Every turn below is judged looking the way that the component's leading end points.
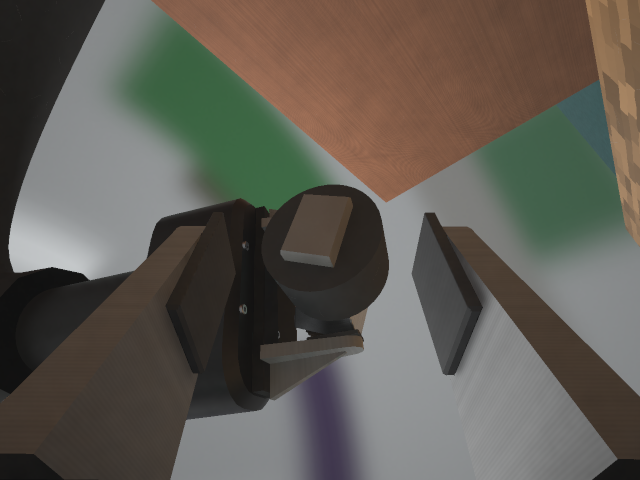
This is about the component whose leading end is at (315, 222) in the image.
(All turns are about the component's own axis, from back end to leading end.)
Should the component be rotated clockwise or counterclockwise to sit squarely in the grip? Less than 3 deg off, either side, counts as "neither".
Clockwise
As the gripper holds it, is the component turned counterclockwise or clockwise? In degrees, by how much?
22 deg counterclockwise
